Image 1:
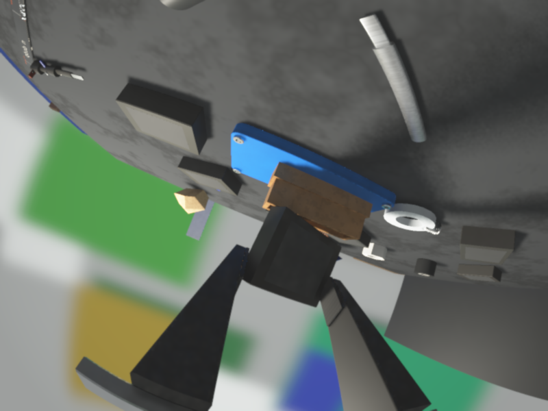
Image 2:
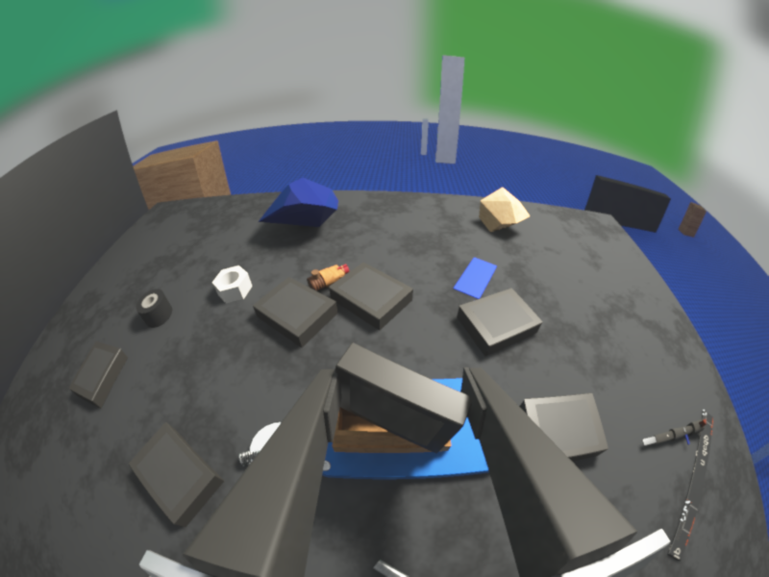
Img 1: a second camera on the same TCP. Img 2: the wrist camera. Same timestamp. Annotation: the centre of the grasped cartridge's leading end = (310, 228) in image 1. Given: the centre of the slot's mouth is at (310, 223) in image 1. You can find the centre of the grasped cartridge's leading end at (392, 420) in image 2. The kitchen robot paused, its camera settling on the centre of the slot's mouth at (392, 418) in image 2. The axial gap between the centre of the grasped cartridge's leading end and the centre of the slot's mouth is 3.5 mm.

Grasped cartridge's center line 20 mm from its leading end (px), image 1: (297, 256)
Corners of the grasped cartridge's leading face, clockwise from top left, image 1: (272, 206), (286, 206), (340, 246), (327, 244)
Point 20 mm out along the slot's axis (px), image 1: (300, 252)
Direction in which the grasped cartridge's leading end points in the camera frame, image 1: [0.42, -0.87, 0.27]
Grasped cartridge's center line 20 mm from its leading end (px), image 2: (397, 406)
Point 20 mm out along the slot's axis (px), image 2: (393, 402)
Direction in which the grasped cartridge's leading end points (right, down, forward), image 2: [-0.09, 0.69, 0.71]
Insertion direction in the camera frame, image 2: [0.00, 0.73, 0.68]
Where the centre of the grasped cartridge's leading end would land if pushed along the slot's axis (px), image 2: (392, 422)
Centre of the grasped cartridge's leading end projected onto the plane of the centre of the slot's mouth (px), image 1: (311, 223)
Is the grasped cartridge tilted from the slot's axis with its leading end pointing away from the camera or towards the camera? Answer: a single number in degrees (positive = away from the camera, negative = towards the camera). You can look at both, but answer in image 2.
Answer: 3
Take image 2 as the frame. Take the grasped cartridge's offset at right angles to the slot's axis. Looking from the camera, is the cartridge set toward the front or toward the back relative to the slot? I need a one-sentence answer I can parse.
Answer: It is set toward the front.
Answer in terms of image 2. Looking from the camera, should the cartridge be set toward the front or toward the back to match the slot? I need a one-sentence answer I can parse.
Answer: It should be set toward the back.
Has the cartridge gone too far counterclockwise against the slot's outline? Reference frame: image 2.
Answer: No
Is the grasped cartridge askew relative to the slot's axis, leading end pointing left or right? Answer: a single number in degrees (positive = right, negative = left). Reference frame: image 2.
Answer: -5
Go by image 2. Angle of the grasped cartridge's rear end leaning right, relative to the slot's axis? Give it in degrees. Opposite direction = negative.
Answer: 5
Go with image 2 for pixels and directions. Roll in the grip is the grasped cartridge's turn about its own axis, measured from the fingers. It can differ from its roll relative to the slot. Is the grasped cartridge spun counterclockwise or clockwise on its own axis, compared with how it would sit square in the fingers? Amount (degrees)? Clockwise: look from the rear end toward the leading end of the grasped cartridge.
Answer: 27 degrees clockwise
